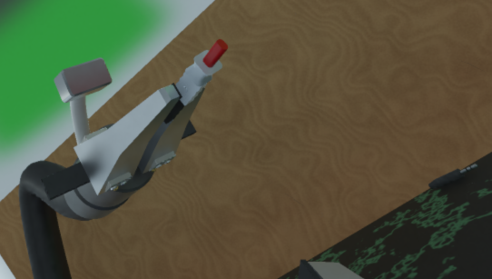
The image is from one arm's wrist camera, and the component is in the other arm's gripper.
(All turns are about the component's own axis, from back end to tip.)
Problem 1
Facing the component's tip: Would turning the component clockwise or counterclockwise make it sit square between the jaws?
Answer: clockwise
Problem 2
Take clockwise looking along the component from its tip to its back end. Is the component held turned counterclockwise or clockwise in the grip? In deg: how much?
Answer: counterclockwise, 9°
